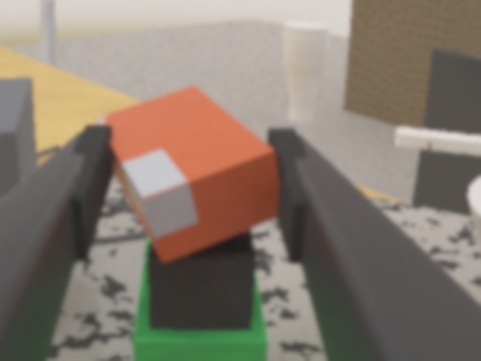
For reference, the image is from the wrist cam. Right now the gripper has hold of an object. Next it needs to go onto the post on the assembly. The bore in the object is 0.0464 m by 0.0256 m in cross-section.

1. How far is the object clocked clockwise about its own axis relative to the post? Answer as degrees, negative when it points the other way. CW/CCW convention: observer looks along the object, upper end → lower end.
-19

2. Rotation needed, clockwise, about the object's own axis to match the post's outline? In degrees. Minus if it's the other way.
19

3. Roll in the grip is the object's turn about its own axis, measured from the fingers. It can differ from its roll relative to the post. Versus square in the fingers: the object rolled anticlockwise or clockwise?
anticlockwise

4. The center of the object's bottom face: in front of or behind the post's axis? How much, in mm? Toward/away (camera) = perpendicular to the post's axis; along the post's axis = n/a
in front, 1.4 mm

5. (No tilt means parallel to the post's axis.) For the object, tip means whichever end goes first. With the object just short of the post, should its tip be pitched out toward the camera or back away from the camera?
Out toward the camera

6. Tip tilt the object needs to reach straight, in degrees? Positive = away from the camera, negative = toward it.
-7°

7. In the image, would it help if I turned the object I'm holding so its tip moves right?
No

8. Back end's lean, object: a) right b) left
b

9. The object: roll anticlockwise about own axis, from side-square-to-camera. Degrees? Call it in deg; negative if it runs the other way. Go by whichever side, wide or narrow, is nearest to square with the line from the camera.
12
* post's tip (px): (200, 212)
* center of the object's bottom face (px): (188, 190)
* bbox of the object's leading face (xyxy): [111, 137, 285, 264]
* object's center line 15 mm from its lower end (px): (174, 136)
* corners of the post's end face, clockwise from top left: (158, 177), (241, 178), (256, 258), (147, 257)
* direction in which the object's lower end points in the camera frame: [0.20, 0.89, 0.40]
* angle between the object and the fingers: 84 degrees
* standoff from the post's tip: 6.7 mm
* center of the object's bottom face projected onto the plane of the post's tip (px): (187, 215)
